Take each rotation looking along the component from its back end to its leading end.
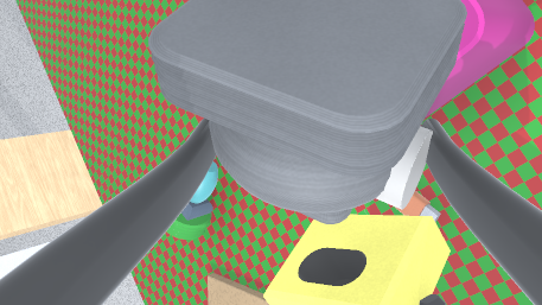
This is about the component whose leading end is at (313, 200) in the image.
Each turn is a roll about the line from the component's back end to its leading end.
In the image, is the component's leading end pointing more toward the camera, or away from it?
away
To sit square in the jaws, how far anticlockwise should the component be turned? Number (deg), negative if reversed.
28
